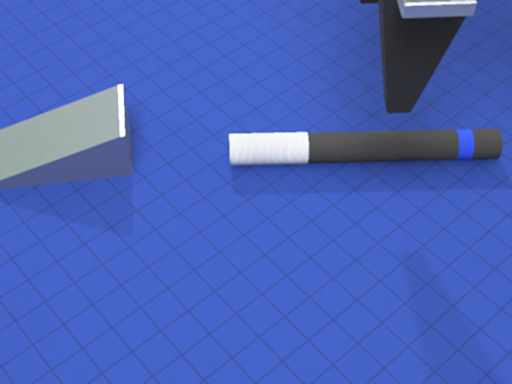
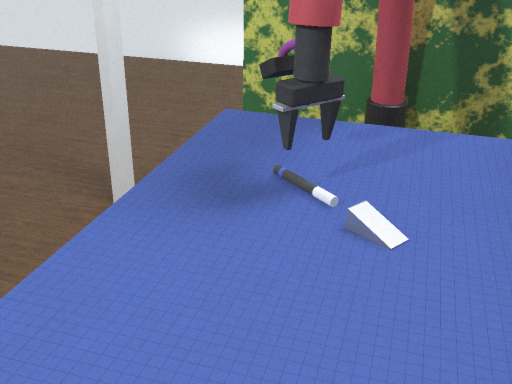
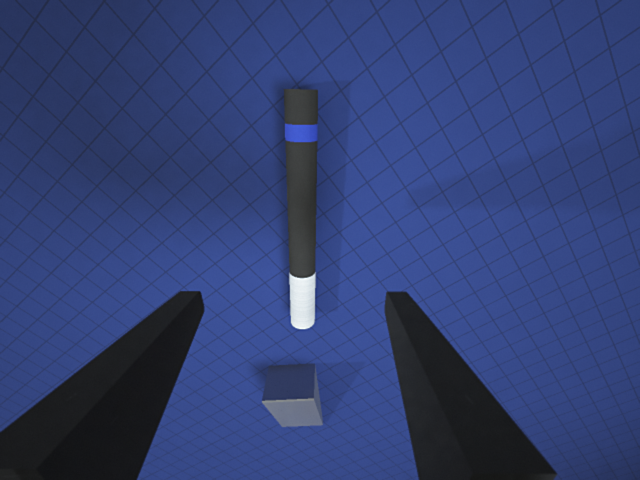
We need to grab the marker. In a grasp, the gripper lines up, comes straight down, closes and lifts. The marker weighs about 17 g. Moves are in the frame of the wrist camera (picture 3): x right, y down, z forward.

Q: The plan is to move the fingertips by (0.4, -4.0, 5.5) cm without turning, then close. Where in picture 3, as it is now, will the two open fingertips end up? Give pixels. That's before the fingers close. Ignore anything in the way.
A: (248, 208) and (369, 208)

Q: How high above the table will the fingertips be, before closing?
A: 0.6 cm

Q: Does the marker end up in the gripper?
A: Yes.
